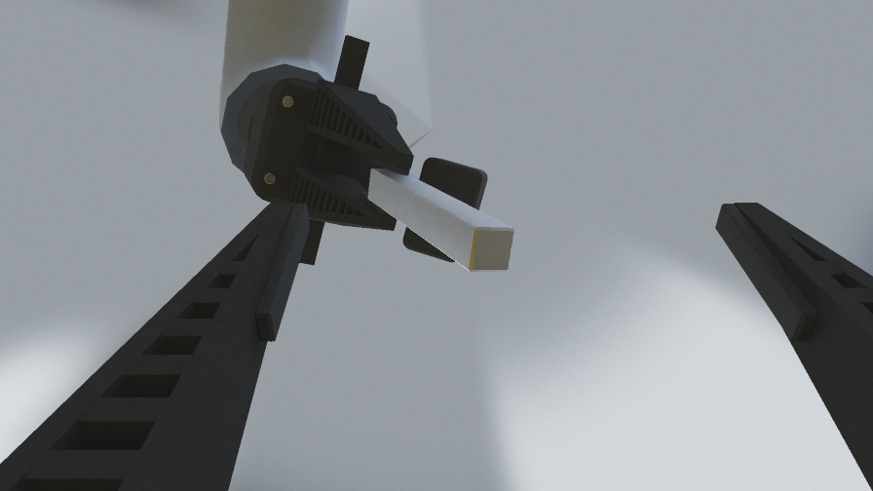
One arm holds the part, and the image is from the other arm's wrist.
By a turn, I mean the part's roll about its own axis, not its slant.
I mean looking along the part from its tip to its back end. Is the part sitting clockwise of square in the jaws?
no
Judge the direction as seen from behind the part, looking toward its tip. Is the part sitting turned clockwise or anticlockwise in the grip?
clockwise
